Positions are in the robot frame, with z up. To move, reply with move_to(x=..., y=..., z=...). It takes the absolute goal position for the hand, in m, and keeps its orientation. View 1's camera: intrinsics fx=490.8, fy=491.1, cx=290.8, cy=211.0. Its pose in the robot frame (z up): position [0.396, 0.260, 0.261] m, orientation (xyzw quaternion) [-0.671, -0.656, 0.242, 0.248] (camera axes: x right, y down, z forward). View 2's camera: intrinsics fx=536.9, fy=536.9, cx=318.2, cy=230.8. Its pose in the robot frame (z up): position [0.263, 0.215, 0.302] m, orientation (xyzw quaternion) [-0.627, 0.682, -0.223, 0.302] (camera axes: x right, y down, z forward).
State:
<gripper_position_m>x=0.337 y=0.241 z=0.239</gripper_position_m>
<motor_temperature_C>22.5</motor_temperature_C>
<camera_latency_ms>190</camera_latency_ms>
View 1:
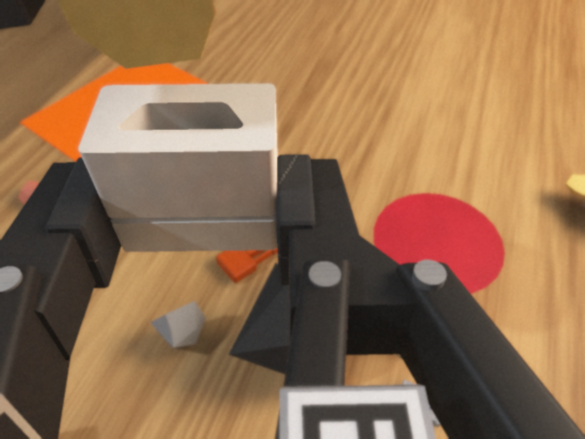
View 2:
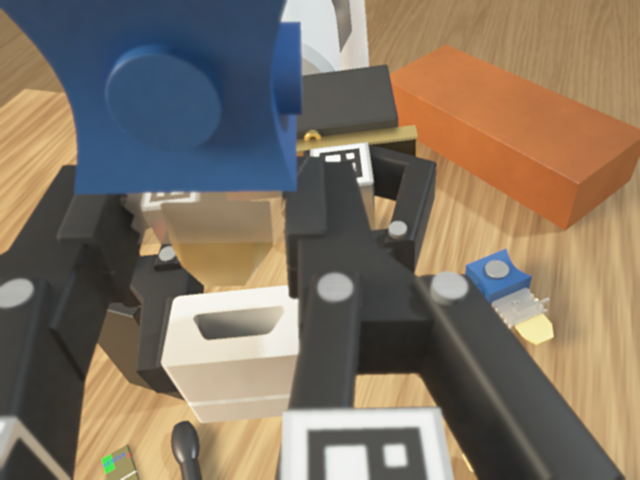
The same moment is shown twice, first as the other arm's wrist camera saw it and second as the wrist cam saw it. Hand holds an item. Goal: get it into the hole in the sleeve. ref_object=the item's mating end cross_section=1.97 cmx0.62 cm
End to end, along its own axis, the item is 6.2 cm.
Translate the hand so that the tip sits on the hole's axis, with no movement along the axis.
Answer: move_to(x=0.335, y=0.241, z=0.239)
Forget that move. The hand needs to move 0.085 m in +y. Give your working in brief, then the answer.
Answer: Now at x=0.337 y=0.241 z=0.239
Move by x=0.000 y=0.085 z=0.000
x: 0.337 + 0.000 = 0.337
y: 0.241 + 0.085 = 0.326
z: 0.239 + 0.000 = 0.239
So: move_to(x=0.337, y=0.326, z=0.239)
